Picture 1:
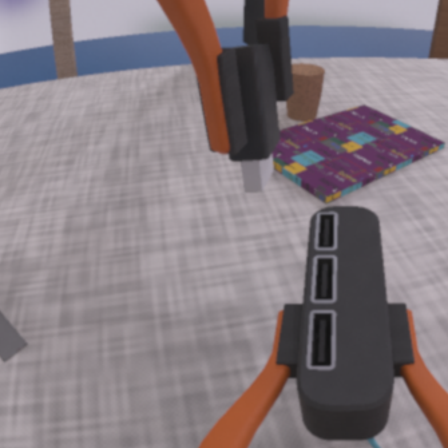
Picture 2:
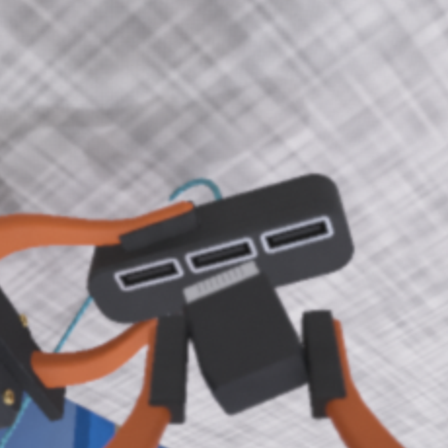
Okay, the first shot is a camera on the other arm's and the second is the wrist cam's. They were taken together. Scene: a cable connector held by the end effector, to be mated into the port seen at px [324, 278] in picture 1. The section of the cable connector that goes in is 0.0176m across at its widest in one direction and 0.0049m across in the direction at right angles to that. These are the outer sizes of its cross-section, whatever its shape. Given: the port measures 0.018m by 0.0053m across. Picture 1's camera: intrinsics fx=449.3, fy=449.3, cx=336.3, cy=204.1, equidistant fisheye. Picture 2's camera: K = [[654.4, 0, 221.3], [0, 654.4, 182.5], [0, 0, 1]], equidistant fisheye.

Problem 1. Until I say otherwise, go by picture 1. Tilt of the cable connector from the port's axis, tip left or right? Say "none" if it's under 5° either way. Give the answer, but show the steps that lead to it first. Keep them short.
Tip at (260, 181)
30 mm back along its center line: (247, 71)
If it were straight, that would be at (247, 77)
The difference has a component of 1.2 px left
At about 4.01 px/mm, that's 1.2 / 4.01 = 0.3 mm
Its tail end leans asin(0.3 / 30) = 1° that way, so its tip points right
Final answer: none
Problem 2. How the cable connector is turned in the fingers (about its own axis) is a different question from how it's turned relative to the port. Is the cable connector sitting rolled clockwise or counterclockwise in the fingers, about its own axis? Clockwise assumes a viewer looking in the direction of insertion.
Counterclockwise
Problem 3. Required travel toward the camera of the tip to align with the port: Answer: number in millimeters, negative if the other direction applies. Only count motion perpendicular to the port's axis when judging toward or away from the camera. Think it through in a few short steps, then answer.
Picture 1: tip at (260, 181), port at (324, 278)
Picture 2: tip at (221, 282), port at (221, 255)
Let g be the gap along the axis, d the offset away from picture 1's camera, and s the offset to the right in picture 1
s ≈ -15.7 mm
In picture 1 it looks 26.9 mm out along the axis: 0.7 g + 0.71 d + 0.06 s = 26.9
In picture 2 it looks 6.3 mm out along the axis: 0.63 g - 0.35 d + 0.69 s = 6.3
Solving: g = 31.6 mm, d = 8.0 mm
Final answer: 8.0
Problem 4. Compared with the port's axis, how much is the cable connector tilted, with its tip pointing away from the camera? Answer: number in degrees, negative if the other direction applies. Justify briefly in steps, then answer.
If it were straight, the cable connector would be seen about 57° from end-on
It's seen about 71° from end-on
Its tail end leans 71 - 57 = 14° away from the camera, so its tip points toward the camera
Final answer: -14
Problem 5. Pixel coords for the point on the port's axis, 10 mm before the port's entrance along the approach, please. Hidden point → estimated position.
(323, 254)
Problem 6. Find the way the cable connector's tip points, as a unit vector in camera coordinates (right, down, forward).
[0.06, 0.92, 0.38]
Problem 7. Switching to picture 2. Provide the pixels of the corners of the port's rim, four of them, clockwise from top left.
(188, 256), (247, 240), (253, 254), (195, 269)
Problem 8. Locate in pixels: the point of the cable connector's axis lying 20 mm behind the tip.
(241, 334)
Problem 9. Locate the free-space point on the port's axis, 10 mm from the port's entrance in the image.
(221, 278)
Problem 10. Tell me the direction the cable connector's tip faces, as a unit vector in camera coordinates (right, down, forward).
[-0.22, -0.42, 0.88]
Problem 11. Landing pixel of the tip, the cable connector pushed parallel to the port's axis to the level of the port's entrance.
(220, 205)
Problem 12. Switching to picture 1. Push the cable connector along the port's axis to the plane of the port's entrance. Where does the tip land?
(272, 264)
